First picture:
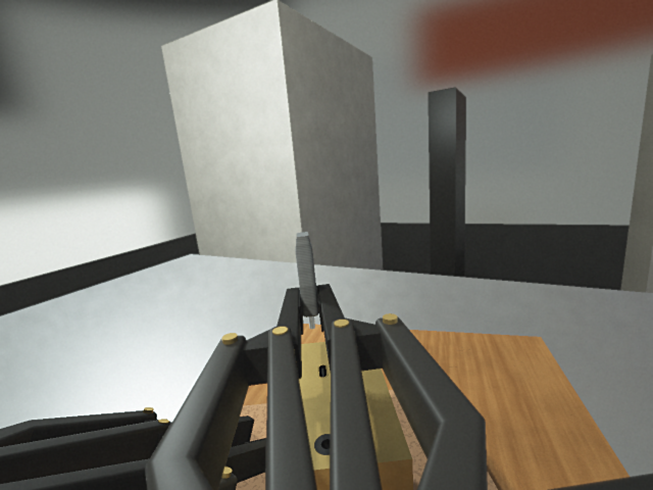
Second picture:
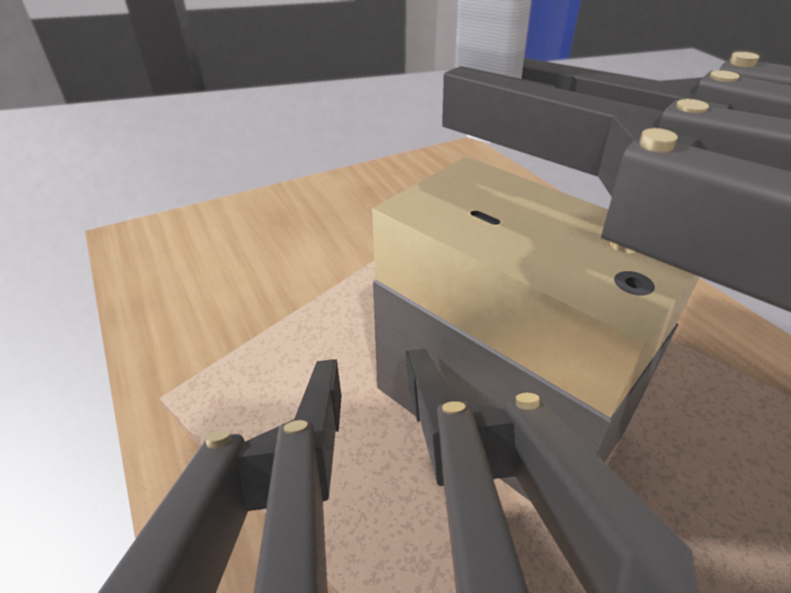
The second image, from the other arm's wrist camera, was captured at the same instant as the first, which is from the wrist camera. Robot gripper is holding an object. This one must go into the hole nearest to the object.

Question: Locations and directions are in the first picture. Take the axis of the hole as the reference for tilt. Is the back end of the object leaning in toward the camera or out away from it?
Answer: away
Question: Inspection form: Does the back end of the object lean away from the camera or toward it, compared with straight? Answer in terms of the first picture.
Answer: The back end leans 1.7° away from the camera.
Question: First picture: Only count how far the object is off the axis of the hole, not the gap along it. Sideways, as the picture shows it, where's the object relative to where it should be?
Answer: Too far left
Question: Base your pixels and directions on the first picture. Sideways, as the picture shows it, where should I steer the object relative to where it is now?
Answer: Further right
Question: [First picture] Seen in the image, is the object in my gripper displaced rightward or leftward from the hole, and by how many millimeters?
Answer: Leftward, 2.5 mm
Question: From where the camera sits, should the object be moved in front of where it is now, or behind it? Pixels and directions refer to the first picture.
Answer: in front
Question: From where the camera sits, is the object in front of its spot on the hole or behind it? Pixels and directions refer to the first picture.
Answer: behind
